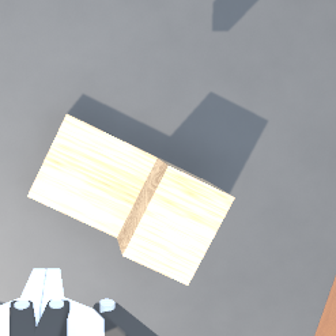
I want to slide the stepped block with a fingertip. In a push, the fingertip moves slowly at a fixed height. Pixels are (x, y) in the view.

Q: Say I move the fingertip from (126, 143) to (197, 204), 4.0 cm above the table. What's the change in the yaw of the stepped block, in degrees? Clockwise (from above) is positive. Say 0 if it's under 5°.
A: 34
